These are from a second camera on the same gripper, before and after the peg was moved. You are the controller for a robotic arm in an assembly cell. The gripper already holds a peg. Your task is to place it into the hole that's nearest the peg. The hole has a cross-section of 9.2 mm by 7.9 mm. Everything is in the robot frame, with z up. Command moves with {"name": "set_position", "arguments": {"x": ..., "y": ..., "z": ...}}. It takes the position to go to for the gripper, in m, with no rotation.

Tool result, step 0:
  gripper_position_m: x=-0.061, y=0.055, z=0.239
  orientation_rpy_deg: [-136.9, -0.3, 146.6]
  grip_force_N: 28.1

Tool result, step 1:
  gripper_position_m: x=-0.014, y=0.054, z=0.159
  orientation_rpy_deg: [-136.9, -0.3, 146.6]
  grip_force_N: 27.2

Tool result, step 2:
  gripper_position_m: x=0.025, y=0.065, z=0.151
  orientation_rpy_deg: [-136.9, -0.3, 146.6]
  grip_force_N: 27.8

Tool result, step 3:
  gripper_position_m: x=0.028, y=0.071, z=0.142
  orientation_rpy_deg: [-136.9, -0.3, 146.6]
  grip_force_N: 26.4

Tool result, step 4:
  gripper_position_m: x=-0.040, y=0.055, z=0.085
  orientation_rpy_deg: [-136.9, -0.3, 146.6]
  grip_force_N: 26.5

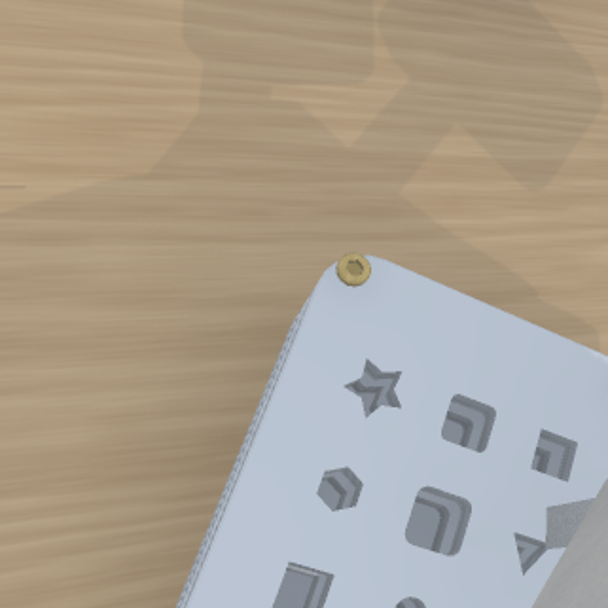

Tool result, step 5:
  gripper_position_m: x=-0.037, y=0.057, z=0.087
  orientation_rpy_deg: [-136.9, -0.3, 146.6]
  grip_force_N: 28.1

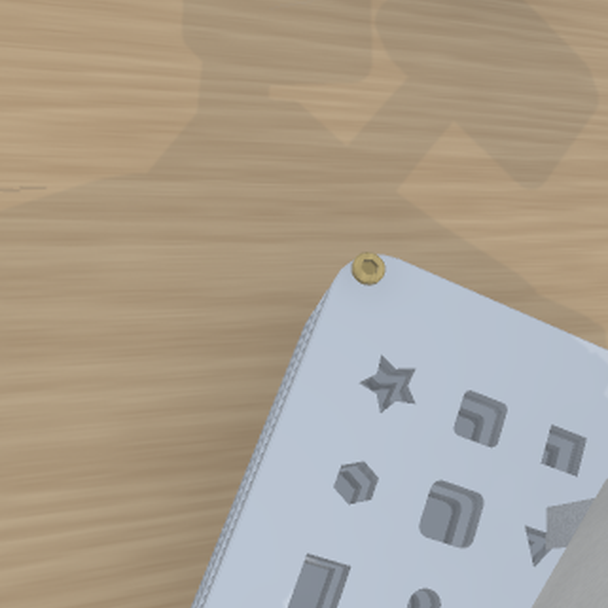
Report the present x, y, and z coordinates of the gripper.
x=-0.037, y=0.057, z=0.087
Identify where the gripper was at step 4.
x=-0.040, y=0.055, z=0.085
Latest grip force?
28.1 N
